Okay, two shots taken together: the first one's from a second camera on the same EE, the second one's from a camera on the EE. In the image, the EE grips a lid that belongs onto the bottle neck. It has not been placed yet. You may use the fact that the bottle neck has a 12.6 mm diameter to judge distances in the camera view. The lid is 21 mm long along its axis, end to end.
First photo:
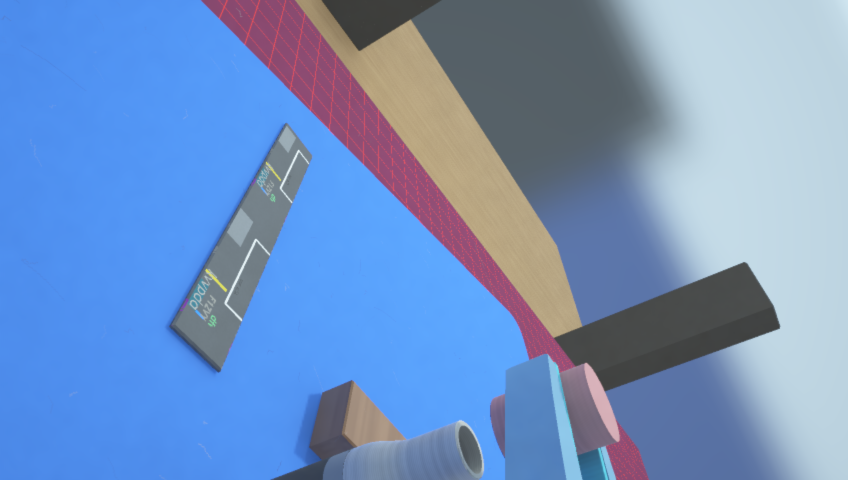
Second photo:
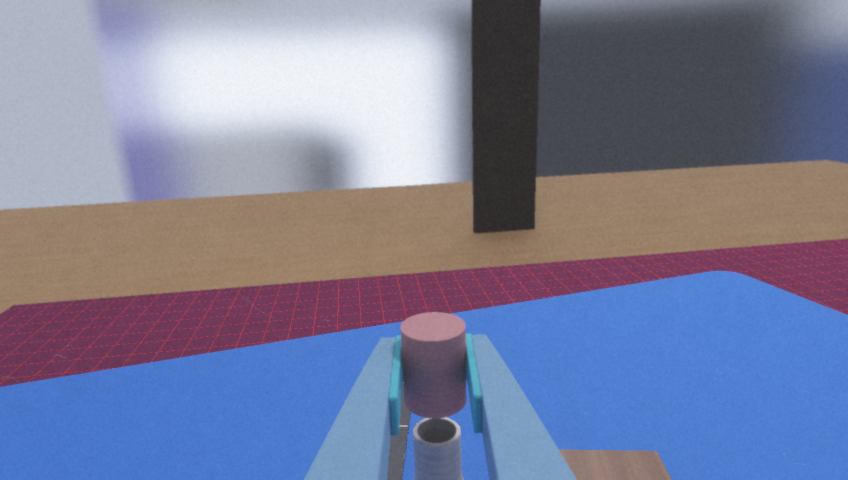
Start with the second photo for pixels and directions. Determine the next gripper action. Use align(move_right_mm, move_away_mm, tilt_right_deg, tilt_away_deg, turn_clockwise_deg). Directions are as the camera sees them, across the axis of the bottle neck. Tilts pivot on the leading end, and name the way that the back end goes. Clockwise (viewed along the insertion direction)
align(0.1, -0.2, 0, 0, 0)

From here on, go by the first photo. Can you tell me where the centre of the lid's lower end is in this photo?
(507, 435)

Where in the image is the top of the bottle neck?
(470, 449)

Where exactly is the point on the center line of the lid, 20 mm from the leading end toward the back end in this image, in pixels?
(597, 403)

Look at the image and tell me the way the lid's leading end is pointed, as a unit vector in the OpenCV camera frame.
[-0.85, 0.42, 0.31]

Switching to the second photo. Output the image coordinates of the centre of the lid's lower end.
(435, 400)

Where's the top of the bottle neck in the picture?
(436, 430)

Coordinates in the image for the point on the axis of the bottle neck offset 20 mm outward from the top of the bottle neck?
(434, 361)

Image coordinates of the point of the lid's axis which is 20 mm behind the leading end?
(433, 329)

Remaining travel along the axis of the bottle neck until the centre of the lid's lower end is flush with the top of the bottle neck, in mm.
9 mm

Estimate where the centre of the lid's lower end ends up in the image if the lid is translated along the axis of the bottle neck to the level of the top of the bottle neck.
(436, 429)

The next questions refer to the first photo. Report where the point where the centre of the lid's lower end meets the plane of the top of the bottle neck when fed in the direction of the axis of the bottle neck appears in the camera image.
(470, 448)

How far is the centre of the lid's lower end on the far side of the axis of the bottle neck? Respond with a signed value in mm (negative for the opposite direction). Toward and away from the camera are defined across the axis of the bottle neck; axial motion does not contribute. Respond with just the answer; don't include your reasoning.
0
